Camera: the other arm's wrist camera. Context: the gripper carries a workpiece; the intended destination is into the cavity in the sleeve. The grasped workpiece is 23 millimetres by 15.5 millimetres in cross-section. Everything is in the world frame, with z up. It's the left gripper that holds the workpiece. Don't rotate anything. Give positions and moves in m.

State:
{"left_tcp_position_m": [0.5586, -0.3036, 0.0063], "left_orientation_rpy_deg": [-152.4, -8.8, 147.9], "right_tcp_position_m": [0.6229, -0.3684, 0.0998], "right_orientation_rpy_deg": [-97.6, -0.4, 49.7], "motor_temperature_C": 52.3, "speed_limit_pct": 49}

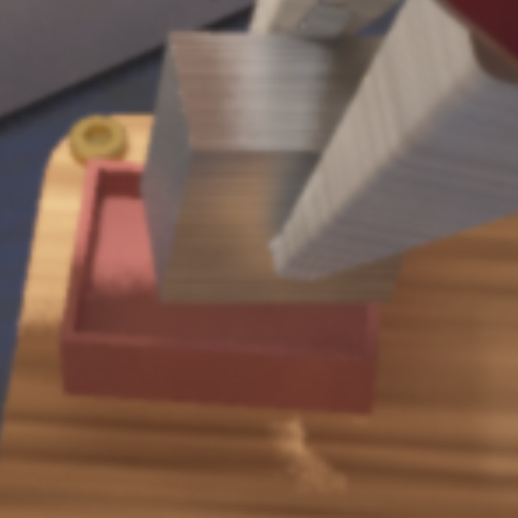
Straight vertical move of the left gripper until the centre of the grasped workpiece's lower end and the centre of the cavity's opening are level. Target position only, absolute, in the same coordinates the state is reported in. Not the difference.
[0.5586, -0.3036, -0.0031]

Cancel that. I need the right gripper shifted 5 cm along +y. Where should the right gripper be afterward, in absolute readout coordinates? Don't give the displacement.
[0.6229, -0.3184, 0.0998]
